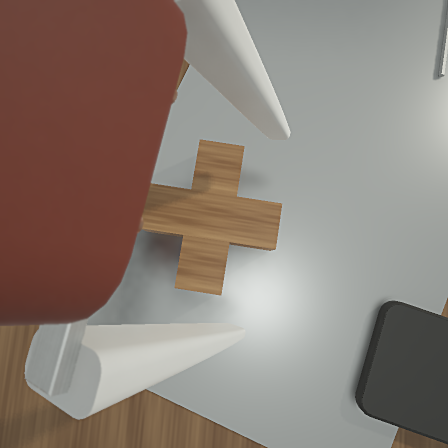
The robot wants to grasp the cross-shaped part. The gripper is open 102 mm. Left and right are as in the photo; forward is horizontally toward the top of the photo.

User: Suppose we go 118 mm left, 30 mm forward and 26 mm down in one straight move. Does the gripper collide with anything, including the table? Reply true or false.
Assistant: false
